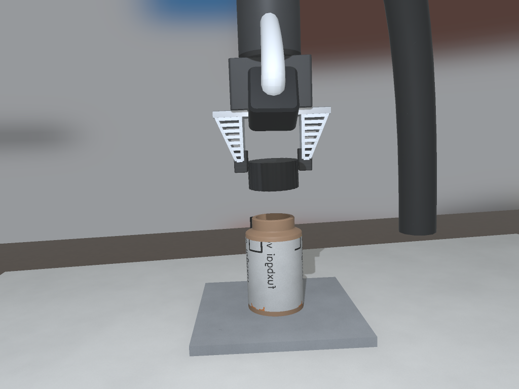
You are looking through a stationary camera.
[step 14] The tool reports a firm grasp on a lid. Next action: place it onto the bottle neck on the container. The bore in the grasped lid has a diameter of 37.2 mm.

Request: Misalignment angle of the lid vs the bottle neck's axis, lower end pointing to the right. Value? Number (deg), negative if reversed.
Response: 0
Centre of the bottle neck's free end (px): [273, 216]
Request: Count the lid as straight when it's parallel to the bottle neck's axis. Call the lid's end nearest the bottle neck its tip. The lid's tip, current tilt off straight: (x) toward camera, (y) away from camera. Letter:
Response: y
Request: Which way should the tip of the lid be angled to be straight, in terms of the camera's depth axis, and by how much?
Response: Toward the camera, 3°
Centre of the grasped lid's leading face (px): [273, 187]
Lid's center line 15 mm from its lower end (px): [273, 169]
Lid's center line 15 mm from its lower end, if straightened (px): [273, 169]
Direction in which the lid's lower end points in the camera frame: [0.05, 0.98, 0.18]
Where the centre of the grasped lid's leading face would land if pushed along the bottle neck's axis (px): [274, 214]
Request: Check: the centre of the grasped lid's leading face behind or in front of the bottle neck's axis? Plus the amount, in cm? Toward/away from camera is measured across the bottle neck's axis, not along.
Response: Can't tell exactly from this view: somewhere between 0.40 cm in front and 1.60 cm behind. I'd look again from closer, or from another side.
